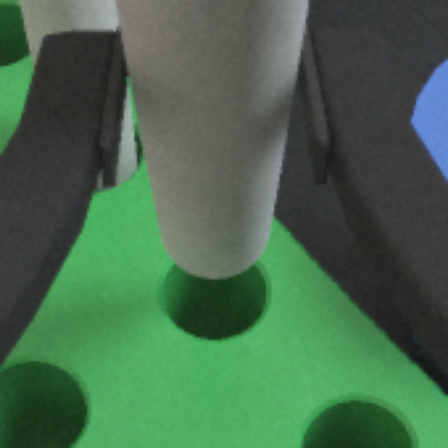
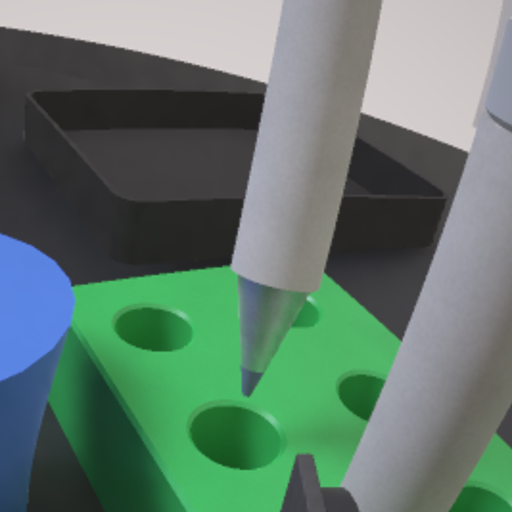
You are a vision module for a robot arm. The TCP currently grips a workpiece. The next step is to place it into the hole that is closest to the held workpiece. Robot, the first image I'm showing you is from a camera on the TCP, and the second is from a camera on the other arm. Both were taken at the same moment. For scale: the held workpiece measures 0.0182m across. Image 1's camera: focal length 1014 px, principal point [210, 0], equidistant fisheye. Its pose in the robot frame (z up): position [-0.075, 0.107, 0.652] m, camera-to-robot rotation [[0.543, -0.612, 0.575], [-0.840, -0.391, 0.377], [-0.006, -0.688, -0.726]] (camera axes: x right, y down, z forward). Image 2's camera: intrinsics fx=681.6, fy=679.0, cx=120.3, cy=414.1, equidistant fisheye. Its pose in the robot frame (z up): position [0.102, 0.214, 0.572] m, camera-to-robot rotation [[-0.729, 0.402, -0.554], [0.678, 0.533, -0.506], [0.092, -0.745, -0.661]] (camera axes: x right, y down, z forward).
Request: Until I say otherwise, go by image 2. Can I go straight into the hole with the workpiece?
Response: Not yet. Swing the workpiece's rear end 15 degrees closer to the camera, pivoting on its lower end. Then guide it straight in.
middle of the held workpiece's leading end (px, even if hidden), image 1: [215, 263]
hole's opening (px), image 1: [214, 290]
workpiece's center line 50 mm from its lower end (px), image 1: [214, 179]
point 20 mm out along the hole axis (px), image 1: [213, 240]
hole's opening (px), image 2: [237, 432]
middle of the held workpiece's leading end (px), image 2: [246, 395]
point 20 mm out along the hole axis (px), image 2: [256, 361]
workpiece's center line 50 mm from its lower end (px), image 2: [301, 161]
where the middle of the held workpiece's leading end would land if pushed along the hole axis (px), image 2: [235, 432]
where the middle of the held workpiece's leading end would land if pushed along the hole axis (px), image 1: [215, 290]
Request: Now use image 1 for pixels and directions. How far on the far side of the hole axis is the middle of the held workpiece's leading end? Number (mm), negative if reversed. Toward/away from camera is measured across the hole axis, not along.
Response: 0
